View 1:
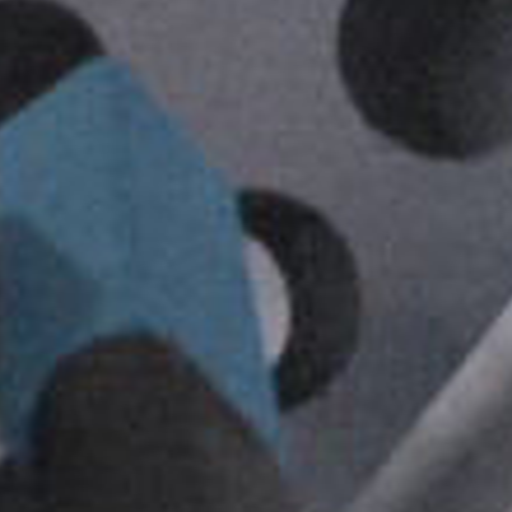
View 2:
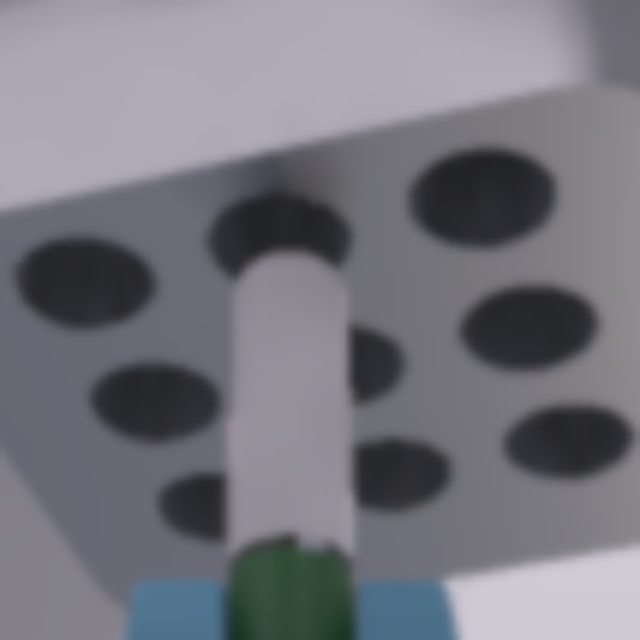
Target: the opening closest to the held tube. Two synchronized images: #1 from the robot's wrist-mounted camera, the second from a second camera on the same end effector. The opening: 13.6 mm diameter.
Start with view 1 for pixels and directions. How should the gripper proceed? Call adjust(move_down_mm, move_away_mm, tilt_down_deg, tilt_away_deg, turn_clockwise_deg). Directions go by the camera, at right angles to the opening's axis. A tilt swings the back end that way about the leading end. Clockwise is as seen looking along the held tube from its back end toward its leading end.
adjust(-0.6, -0.8, 0, 0, 0)
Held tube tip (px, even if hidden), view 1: (208, 311)
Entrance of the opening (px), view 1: (247, 303)
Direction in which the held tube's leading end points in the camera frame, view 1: [0.39, 0.15, 0.91]
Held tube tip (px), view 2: (290, 286)
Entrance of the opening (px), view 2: (279, 244)
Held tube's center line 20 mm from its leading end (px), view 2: (290, 463)
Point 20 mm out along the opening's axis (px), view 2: (279, 414)
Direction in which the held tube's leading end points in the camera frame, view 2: [-0.01, -0.73, 0.68]
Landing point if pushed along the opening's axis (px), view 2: (289, 244)
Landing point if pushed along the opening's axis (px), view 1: (234, 312)
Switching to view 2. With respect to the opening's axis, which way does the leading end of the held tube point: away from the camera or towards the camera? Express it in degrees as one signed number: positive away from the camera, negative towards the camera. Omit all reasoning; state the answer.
0
